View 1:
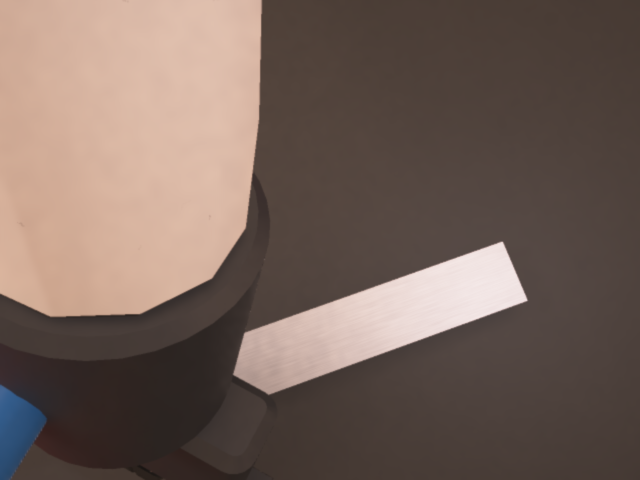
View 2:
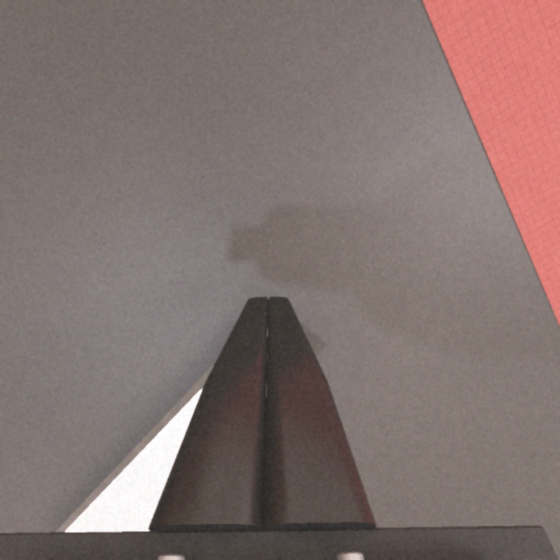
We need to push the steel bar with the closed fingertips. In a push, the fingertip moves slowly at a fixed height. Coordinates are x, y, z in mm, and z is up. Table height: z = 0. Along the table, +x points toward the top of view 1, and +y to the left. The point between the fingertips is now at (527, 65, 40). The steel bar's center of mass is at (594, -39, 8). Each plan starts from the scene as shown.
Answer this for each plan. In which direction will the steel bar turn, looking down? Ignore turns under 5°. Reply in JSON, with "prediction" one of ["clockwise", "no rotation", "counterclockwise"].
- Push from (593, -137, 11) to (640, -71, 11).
{"prediction": "counterclockwise"}
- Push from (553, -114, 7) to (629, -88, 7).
{"prediction": "counterclockwise"}
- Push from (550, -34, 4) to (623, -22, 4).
{"prediction": "clockwise"}
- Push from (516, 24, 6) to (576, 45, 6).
{"prediction": "clockwise"}
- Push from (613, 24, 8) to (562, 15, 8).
{"prediction": "counterclockwise"}
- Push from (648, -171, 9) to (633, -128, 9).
{"prediction": "no rotation"}
